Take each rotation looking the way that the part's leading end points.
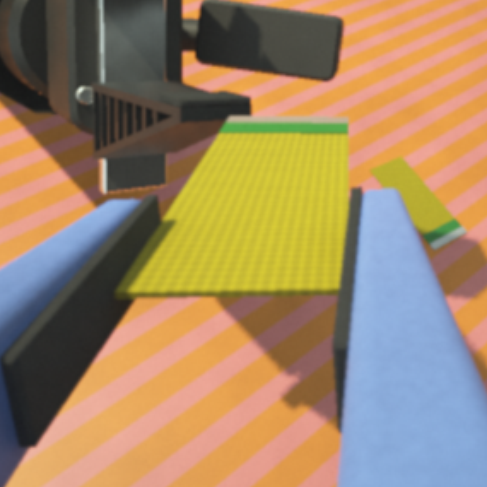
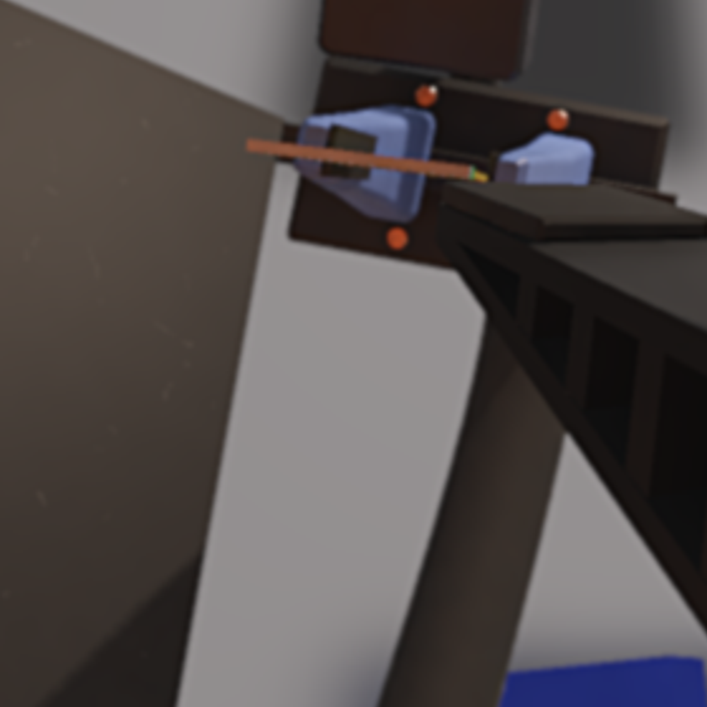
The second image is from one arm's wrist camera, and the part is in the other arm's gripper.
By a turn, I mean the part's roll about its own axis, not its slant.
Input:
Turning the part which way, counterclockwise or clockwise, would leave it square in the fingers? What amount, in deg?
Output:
counterclockwise, 3 deg

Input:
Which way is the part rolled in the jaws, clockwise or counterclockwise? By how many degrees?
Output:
clockwise, 3 deg
